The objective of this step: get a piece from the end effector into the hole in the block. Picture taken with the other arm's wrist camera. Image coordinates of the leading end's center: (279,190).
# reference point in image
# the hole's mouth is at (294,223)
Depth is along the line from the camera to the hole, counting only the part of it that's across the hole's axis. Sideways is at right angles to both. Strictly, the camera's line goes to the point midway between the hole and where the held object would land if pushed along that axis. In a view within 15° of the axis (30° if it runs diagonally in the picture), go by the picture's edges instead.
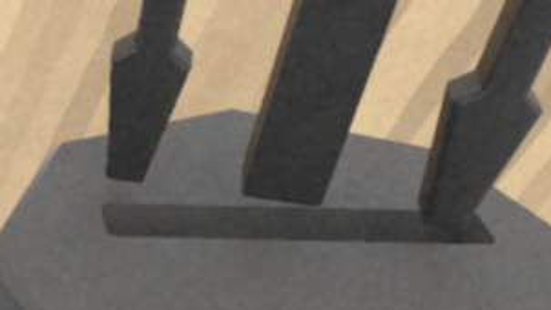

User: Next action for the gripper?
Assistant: Tilt the piece's back end 3 degrees closer to the camera, pivoting on its leading end. Roll it 13 degrees counterclockwise, as seen from its back end. Shift the piece 2.4 mm right and 0.6 mm closer to the camera. Then slide it straight in.

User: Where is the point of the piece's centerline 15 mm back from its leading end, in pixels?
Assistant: (330,38)

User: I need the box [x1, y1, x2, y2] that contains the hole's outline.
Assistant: [99, 203, 498, 245]

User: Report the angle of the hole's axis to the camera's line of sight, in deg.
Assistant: 59 degrees

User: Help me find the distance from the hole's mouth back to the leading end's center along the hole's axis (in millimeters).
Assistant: 2.8 mm

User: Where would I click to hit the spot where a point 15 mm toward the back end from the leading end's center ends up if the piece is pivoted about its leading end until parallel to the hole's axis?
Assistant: (329,41)

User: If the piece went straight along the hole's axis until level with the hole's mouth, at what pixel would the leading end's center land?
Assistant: (270,214)
